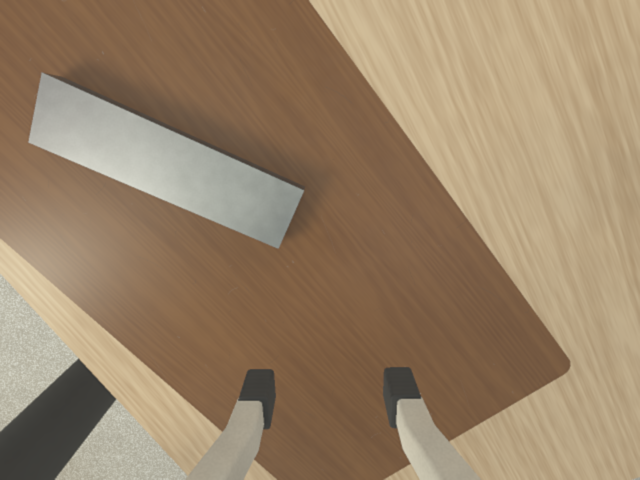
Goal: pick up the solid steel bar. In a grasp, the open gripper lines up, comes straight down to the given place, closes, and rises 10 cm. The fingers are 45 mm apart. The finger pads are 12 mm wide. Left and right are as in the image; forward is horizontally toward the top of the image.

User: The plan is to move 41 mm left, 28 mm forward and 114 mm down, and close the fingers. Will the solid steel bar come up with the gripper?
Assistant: No
